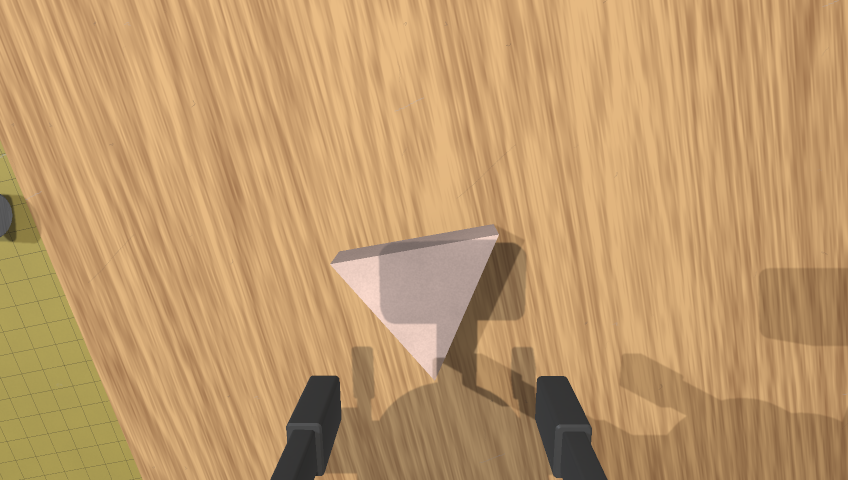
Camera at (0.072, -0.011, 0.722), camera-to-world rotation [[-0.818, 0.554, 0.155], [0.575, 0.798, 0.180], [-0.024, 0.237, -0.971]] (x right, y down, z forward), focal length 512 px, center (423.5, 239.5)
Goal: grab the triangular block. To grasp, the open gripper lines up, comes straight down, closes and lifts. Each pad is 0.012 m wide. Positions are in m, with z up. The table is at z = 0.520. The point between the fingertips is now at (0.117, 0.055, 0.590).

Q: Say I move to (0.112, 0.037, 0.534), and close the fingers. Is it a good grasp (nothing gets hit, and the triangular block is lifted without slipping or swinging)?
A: No.
